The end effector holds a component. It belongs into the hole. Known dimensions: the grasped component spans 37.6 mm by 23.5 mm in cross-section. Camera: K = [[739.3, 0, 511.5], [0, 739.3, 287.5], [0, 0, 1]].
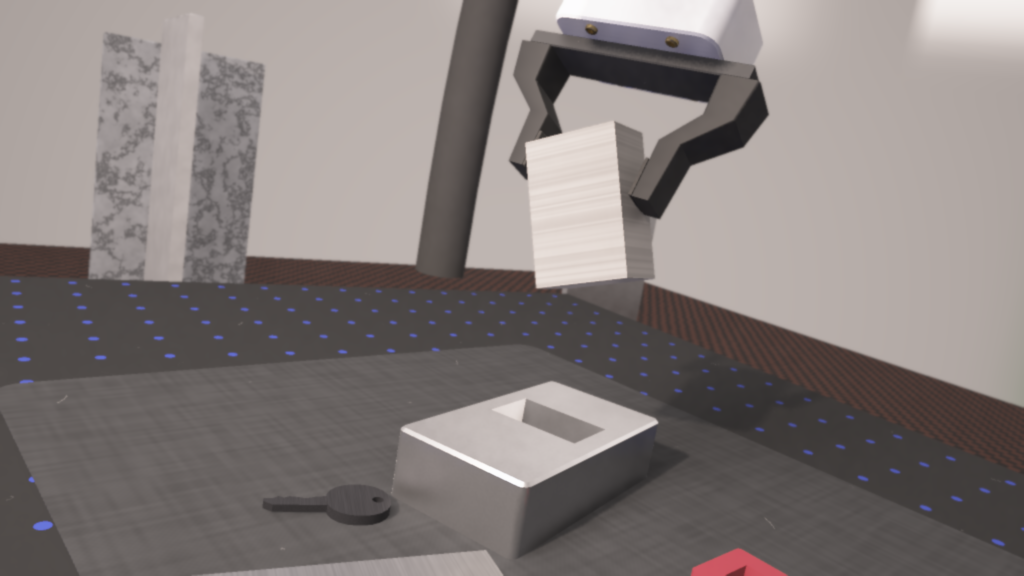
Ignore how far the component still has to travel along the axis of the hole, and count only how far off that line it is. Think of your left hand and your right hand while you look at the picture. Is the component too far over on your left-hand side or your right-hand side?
It's too far over on the right-hand side.

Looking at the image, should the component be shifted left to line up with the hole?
Yes

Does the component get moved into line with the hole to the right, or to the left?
left

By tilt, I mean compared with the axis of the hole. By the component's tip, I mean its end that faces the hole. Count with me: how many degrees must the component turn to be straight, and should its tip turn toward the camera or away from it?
13 degrees, away from the camera.

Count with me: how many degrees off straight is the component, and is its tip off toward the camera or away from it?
13 degrees, toward the camera.

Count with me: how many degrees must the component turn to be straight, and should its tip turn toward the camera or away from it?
13 degrees, away from the camera.

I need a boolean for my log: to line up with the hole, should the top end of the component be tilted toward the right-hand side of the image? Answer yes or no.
yes

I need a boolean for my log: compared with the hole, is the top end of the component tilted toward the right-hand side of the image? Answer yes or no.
no

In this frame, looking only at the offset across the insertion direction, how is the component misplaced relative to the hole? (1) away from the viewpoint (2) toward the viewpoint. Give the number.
2
